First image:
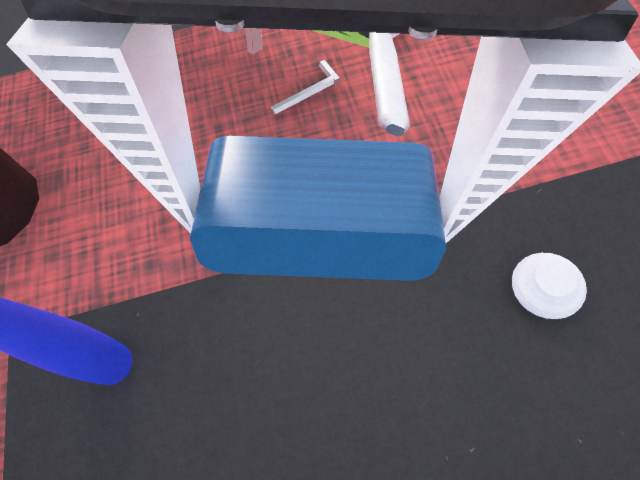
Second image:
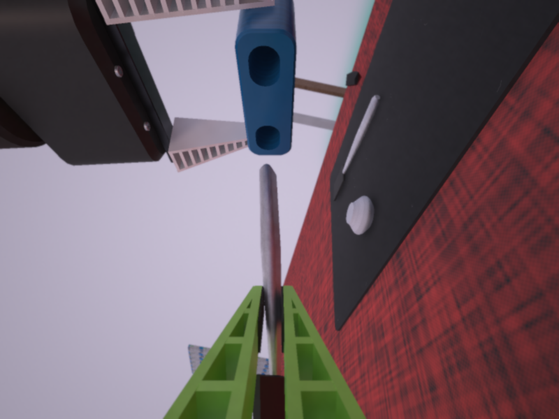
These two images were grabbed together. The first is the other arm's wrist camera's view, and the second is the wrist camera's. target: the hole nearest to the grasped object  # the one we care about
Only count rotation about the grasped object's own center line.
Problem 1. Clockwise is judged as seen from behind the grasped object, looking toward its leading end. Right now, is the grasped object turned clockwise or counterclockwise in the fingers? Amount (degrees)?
Counterclockwise, 24°
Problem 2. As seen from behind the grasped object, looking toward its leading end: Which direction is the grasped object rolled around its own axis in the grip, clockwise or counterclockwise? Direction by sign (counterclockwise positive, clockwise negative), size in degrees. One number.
24
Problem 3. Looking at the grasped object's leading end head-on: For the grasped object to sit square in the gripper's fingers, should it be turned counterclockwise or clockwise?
Counterclockwise
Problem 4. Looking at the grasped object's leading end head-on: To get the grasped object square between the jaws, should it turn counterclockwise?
Yes
